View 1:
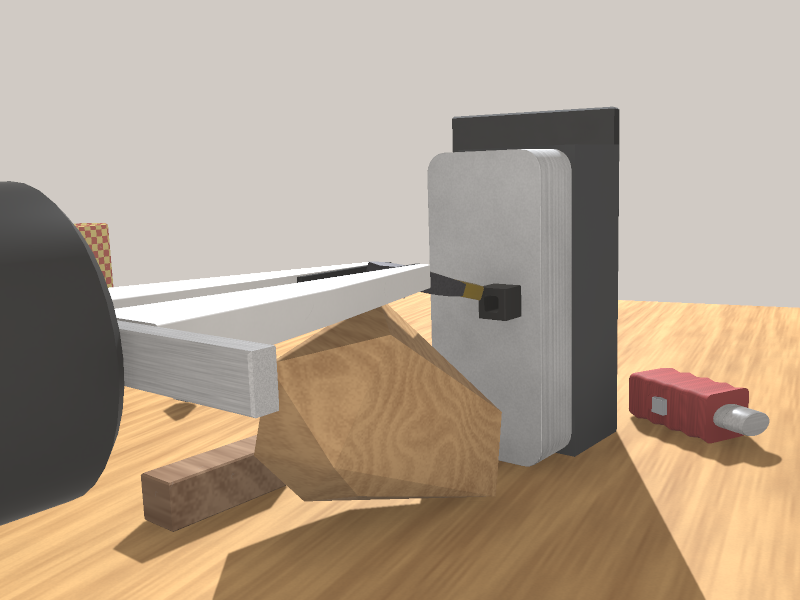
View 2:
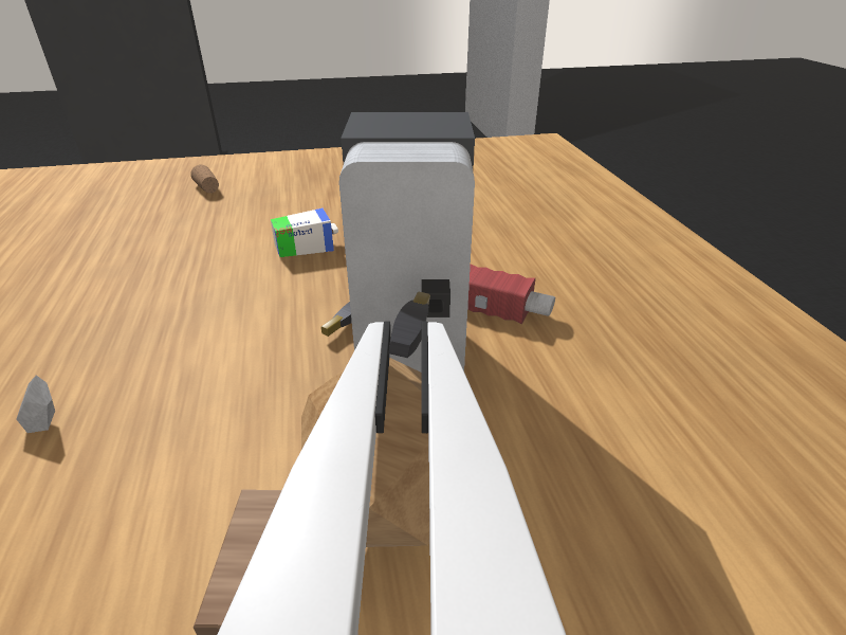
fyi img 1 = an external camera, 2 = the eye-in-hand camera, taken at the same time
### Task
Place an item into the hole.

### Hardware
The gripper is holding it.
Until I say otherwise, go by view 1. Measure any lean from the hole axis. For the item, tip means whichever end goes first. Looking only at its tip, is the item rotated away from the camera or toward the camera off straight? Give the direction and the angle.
Toward the camera, 4°
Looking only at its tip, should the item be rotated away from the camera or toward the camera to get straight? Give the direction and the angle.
Away from the camera, 4°
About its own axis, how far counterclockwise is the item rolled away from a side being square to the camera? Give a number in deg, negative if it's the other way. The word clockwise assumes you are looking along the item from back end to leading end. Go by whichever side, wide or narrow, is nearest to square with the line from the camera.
-5
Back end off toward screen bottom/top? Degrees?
Toward screen top, 17°
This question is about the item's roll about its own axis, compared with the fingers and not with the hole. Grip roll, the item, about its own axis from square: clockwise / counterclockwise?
Clockwise
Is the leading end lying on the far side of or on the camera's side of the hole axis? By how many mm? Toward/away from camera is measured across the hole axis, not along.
4 mm to the far side
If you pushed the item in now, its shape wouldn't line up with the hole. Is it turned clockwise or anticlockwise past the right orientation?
It's turned clockwise past it.
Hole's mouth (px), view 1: [491, 304]
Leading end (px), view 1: [477, 292]
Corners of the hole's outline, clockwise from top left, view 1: [484, 295], [498, 296], [498, 313], [484, 311]
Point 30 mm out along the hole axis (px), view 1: [439, 317]
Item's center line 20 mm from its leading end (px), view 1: [437, 283]
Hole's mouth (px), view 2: [435, 306]
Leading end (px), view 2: [422, 298]
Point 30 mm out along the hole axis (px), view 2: [437, 355]
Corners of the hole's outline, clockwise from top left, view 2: [428, 299], [443, 299], [443, 312], [428, 312]
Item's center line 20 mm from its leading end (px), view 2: [414, 316]
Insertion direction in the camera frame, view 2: [0.00, -0.57, 0.82]
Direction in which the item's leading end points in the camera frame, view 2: [0.14, -0.34, 0.93]
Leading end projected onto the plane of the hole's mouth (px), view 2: [422, 297]
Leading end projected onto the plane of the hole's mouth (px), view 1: [479, 291]
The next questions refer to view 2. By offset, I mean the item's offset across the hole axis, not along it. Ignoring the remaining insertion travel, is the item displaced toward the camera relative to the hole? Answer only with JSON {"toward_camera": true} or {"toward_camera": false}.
{"toward_camera": true}
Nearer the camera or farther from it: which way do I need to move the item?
Farther from it.
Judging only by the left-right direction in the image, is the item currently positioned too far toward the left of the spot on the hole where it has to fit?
Yes
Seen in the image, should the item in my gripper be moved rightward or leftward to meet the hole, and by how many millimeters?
Rightward, 5 mm
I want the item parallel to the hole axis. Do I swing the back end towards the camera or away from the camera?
Away
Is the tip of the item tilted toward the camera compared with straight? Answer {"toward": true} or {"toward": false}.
{"toward": false}
